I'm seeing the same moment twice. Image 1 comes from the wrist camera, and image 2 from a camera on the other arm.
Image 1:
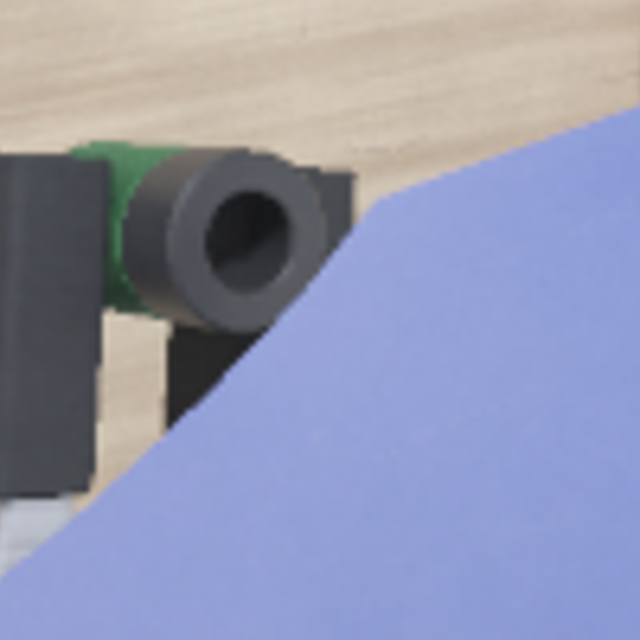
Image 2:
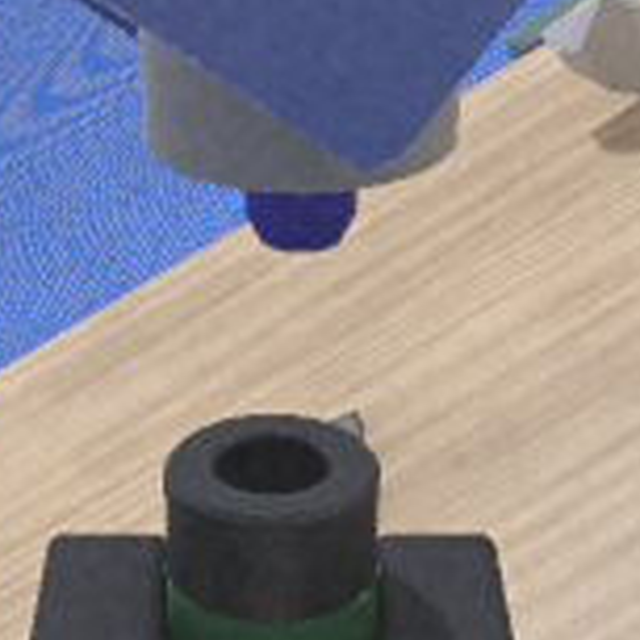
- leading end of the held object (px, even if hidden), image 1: (401, 309)
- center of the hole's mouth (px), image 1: (252, 242)
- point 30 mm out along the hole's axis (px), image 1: (506, 272)
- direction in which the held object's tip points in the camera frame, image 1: [-0.63, -0.01, 0.77]
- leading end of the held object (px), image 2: (300, 235)
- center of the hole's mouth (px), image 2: (271, 462)
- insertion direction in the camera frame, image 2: [0.00, 0.90, 0.43]
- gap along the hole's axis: 16.8 mm
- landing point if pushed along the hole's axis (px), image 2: (298, 490)
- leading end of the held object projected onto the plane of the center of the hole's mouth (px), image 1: (268, 289)
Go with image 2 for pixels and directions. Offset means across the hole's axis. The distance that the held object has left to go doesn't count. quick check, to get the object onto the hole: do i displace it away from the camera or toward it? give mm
away from the camera, 3.4 mm
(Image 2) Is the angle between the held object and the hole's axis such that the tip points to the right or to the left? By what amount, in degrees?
0°
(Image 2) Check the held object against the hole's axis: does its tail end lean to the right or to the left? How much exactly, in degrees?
0°
